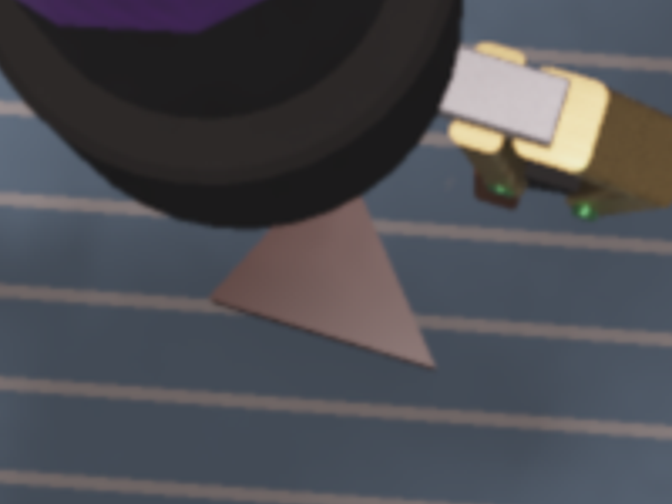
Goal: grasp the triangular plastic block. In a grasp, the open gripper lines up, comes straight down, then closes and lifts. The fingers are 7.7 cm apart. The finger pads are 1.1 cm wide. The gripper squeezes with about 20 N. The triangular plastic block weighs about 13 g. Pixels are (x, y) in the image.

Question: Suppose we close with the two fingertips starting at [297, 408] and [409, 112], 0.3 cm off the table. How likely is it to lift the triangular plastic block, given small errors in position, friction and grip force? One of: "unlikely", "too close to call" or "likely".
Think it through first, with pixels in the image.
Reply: Way in: clear.
The fingers overlap it by 0.9 cm from their tips.
Width at the pads: 3.7 cm
Once gripped, the pads press on it about 25° from head-on.
Weight: about 13 g
Center of mass: [329, 275], 0.4 cm horizontally from the middle of where it's gripped
The pads can hold that.
Answer: likely
